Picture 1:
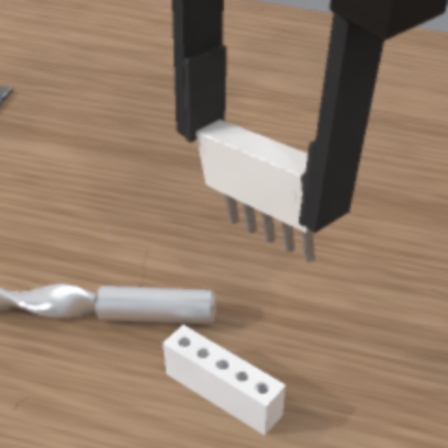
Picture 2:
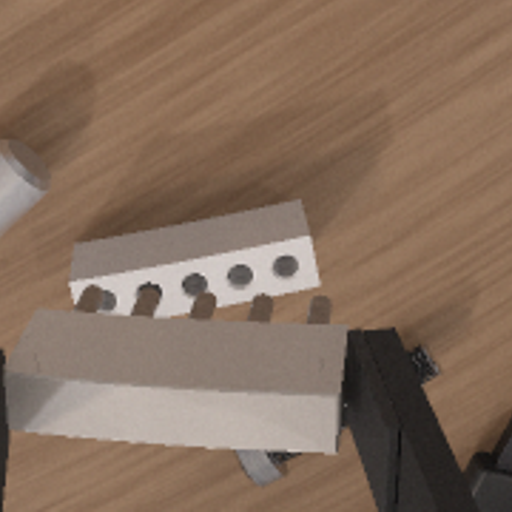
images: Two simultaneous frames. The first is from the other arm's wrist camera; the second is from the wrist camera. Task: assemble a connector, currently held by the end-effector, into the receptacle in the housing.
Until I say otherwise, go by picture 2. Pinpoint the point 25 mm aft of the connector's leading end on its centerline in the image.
[174, 395]
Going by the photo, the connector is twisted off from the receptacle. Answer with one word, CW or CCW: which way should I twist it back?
CCW
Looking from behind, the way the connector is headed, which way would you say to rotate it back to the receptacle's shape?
Counterclockwise.
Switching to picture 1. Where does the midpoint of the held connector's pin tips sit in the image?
[270, 239]
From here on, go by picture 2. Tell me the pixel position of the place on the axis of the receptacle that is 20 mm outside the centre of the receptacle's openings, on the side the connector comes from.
[198, 340]
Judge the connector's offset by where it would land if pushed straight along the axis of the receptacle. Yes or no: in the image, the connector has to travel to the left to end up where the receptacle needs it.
Yes
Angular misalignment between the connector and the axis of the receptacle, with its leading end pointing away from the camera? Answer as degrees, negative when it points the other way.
-2
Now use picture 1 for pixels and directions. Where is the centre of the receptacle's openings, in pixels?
[223, 363]
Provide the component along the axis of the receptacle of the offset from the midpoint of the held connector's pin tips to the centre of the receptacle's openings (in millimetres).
42.3 mm
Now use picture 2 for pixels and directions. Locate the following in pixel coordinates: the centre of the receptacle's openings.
[195, 285]
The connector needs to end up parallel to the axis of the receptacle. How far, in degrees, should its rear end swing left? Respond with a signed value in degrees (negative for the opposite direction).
-11
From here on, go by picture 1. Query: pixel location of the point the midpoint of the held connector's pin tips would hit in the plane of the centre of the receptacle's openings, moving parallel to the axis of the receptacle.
[266, 336]
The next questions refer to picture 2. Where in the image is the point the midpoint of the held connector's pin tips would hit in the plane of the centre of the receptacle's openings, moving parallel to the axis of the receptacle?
[196, 188]
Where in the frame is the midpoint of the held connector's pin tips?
[205, 300]
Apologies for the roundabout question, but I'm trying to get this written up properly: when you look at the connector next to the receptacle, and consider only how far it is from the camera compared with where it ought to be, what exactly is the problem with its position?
It's too close to the camera
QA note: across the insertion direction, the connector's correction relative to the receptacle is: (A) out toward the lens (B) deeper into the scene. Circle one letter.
B
